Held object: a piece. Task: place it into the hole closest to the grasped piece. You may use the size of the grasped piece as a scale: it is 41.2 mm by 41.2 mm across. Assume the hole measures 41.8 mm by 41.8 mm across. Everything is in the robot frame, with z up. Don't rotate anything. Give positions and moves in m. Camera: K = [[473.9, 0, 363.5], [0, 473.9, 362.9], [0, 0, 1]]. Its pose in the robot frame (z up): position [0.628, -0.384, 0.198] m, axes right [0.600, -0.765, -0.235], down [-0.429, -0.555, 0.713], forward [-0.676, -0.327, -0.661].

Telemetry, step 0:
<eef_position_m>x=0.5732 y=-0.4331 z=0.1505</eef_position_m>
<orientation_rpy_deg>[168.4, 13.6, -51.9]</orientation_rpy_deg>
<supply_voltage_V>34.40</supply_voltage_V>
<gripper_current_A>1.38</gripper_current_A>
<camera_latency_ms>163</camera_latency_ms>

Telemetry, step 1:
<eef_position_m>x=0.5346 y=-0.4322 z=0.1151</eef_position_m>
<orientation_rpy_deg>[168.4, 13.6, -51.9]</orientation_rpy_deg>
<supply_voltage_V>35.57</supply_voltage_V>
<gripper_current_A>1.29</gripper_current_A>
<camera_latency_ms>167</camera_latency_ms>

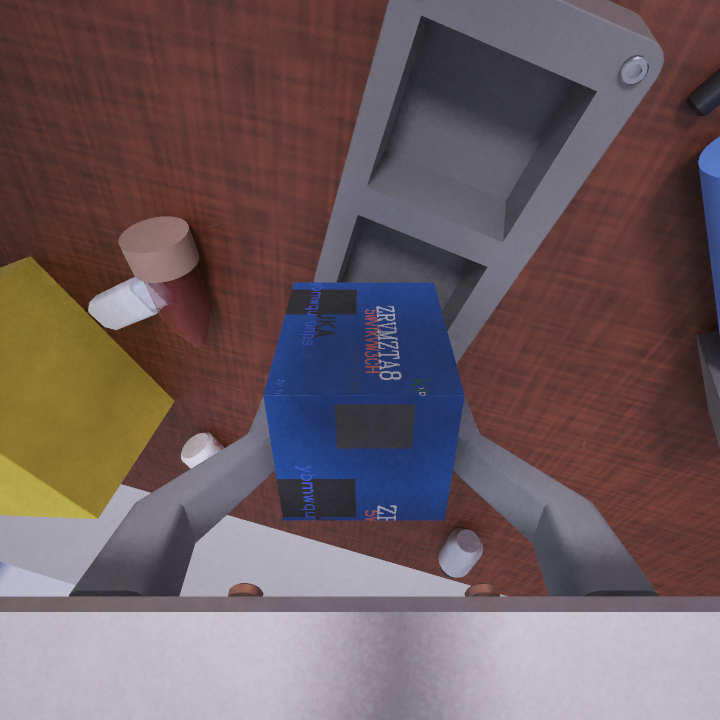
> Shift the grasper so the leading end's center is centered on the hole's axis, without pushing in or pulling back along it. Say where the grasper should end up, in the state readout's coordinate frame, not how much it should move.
x=0.5451 y=-0.4338 z=0.1151
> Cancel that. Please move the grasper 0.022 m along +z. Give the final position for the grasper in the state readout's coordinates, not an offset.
x=0.5346 y=-0.4322 z=0.1371
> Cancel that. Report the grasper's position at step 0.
x=0.5732 y=-0.4331 z=0.1505
